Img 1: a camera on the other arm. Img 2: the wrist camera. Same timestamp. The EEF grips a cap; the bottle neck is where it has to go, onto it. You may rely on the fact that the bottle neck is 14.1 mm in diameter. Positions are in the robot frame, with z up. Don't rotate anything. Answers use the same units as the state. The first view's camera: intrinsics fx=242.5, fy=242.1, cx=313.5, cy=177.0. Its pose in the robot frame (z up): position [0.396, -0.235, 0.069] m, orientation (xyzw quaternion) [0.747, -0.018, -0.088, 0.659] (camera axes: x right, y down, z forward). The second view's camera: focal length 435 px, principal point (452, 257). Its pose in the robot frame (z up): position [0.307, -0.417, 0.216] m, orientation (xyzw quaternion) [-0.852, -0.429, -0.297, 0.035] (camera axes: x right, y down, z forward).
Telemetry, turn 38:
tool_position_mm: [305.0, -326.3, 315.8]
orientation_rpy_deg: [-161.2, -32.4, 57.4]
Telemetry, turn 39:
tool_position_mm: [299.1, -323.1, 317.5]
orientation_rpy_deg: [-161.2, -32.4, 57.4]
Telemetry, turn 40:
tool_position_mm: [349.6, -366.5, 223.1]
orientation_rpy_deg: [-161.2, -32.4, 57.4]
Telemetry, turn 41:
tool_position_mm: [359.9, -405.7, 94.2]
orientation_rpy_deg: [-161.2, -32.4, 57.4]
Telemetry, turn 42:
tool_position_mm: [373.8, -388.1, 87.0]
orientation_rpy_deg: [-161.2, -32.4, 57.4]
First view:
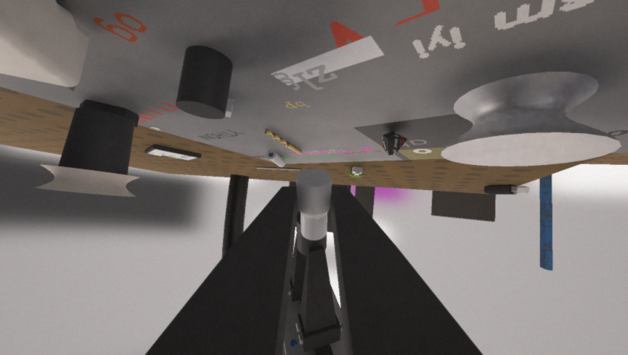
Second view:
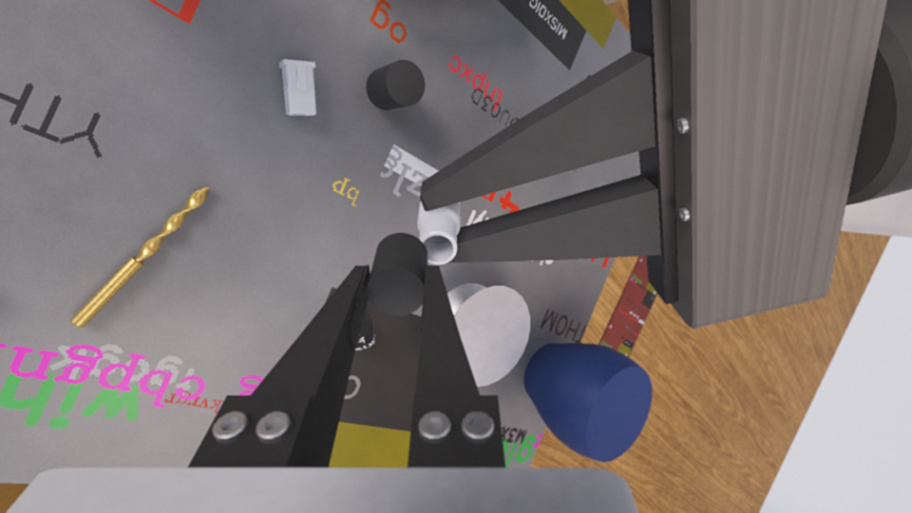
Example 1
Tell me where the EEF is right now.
[373.8, -388.1, 87.0]
